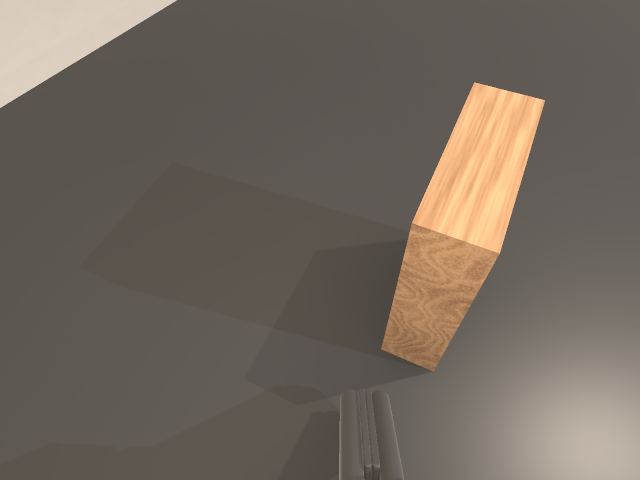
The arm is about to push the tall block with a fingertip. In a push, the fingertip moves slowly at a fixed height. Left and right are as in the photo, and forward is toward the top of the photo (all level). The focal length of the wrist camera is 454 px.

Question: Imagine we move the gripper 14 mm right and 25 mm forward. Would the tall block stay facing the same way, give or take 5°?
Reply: Yes

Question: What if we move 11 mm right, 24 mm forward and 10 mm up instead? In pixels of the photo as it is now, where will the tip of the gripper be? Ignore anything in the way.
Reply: (400, 316)

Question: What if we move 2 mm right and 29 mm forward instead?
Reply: (364, 316)

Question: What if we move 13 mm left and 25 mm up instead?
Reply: (307, 391)

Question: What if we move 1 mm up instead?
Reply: (363, 416)

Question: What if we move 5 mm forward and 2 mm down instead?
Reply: (362, 402)
